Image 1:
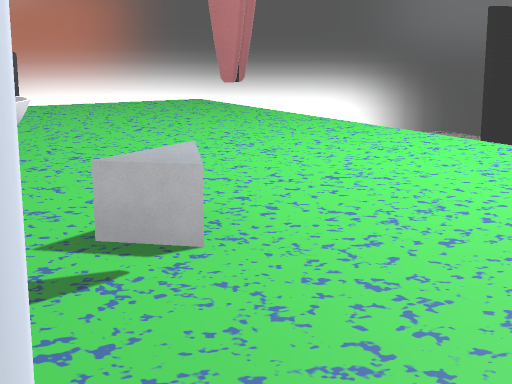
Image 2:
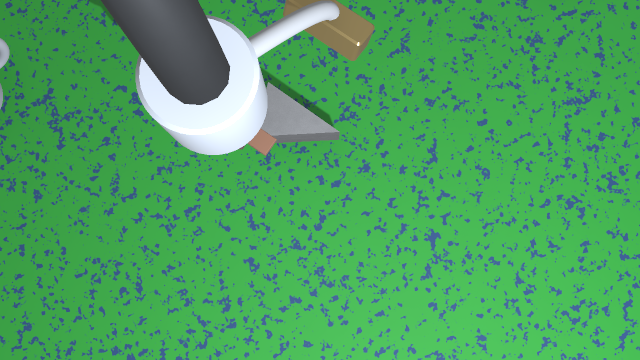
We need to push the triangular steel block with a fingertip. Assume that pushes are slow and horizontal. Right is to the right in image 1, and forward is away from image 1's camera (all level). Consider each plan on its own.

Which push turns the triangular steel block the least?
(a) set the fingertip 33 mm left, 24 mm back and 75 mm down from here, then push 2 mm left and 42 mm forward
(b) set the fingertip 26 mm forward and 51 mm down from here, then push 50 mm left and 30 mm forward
(a)
